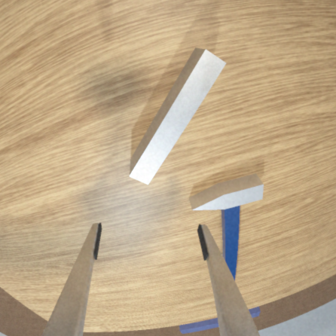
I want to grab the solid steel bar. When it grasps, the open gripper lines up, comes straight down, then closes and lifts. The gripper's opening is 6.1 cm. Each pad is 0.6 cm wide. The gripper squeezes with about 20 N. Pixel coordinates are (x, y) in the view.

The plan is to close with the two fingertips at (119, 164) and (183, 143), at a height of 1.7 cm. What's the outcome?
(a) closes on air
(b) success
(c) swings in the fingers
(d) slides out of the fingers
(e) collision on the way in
c
